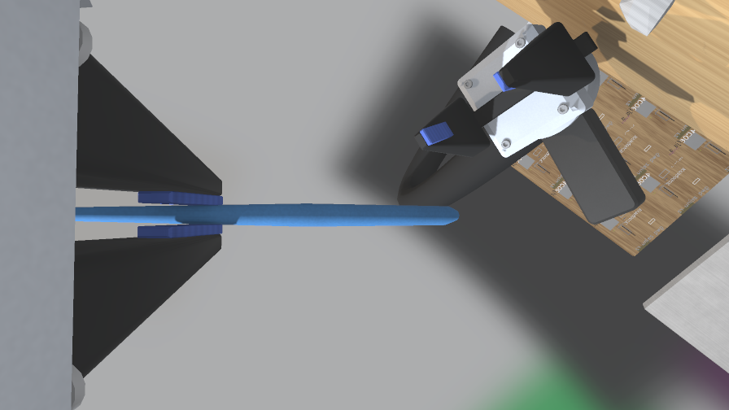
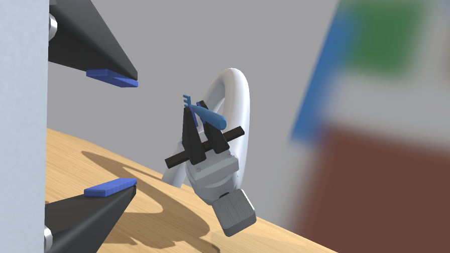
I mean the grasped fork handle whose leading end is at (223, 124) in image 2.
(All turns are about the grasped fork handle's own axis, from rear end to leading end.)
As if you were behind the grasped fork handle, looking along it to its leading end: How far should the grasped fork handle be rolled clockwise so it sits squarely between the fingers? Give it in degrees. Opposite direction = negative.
15
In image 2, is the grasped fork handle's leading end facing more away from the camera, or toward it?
Toward
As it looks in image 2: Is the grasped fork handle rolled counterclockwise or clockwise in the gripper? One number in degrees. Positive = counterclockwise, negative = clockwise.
-15
